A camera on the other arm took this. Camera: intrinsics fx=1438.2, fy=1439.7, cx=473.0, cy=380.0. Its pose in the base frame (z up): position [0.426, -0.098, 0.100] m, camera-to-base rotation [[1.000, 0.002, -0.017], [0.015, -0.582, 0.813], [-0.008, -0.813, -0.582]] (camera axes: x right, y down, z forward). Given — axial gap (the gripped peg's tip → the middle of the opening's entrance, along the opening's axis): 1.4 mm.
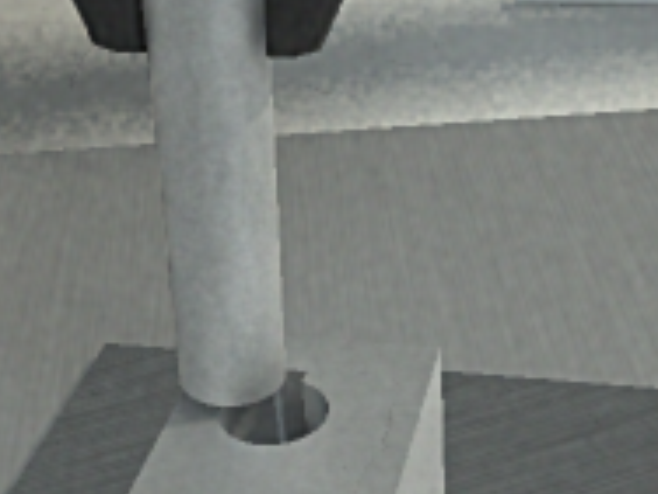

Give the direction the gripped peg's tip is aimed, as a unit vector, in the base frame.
[-0.04, 0.00, -1.00]
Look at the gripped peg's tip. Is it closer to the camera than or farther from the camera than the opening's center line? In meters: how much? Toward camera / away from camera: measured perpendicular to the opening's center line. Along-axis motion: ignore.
farther, 0.007 m
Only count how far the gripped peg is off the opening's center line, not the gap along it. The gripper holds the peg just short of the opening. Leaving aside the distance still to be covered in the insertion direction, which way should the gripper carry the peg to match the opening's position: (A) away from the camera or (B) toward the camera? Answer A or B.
B
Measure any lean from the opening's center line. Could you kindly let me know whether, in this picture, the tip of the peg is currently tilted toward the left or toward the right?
The tip is tilted toward the left.
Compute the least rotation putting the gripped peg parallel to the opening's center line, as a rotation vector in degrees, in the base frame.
[0, -3, 0]
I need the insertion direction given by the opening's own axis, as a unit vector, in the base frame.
[0.00, 0.00, -1.00]
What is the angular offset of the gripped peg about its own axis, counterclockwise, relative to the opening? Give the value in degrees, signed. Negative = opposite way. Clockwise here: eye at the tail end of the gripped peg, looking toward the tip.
3
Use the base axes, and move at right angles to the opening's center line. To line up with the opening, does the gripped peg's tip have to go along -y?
yes
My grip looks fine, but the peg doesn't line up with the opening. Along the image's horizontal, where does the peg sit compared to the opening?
To the left of it.
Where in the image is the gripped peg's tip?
(232, 375)
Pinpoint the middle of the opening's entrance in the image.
(273, 411)
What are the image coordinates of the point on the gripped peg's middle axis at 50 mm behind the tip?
(205, 10)
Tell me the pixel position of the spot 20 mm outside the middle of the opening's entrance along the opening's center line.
(259, 278)
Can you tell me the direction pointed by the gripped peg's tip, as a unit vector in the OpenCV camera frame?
[-0.04, 0.82, 0.58]
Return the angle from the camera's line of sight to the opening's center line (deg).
54 degrees
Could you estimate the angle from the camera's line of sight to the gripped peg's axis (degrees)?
55 degrees
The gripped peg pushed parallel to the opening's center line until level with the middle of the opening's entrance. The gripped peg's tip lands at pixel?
(234, 384)
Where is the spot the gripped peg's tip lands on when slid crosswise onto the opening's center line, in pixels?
(272, 402)
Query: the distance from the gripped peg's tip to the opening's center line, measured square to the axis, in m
0.009 m
